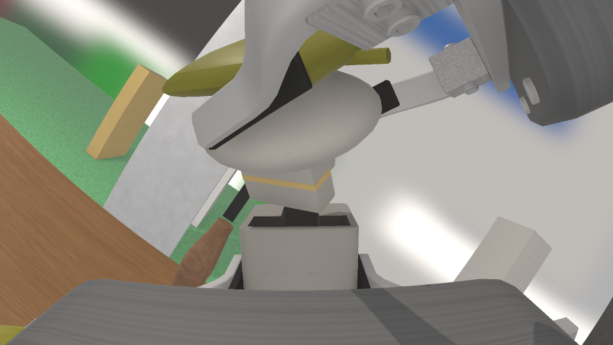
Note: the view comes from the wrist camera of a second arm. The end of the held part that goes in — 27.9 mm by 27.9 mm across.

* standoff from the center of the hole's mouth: 10.6 mm
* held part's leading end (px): (306, 184)

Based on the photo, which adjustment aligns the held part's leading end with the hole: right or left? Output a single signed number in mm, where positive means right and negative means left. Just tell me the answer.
-2.2

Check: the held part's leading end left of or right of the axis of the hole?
right
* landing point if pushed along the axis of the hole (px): (306, 214)

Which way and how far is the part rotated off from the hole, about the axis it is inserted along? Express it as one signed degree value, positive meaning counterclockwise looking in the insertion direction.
-33°

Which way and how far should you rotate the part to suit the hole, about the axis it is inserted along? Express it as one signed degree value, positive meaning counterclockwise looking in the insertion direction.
+33°
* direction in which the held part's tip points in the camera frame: [0.21, 0.85, 0.48]

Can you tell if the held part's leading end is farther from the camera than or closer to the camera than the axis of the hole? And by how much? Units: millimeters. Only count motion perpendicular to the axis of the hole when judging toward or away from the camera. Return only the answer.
0.0 mm
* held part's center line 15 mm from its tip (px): (296, 145)
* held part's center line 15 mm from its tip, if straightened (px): (305, 140)
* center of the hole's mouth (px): (300, 214)

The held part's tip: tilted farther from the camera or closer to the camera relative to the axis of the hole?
farther
